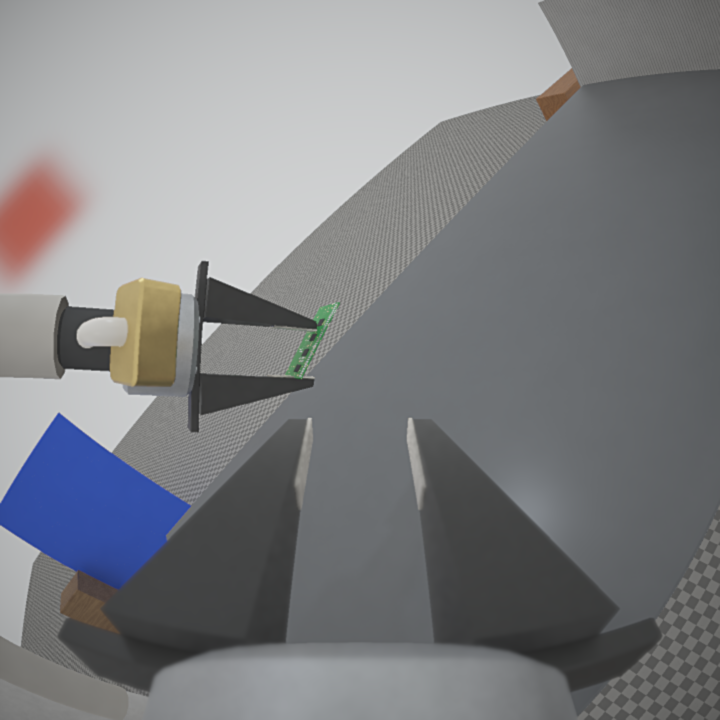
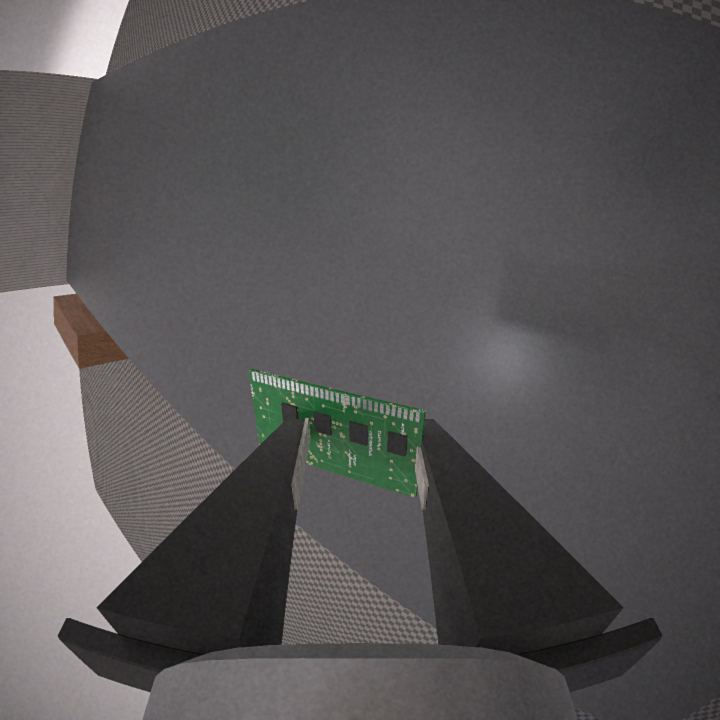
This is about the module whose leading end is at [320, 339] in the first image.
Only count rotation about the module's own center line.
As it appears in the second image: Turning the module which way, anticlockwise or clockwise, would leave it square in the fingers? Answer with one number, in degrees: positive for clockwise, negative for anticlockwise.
-26
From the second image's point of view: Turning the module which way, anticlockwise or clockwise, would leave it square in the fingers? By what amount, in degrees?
Anticlockwise, 26°
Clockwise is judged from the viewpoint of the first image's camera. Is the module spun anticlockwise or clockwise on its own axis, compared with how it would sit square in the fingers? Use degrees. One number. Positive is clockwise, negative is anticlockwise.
26
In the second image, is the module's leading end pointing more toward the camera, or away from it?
Toward
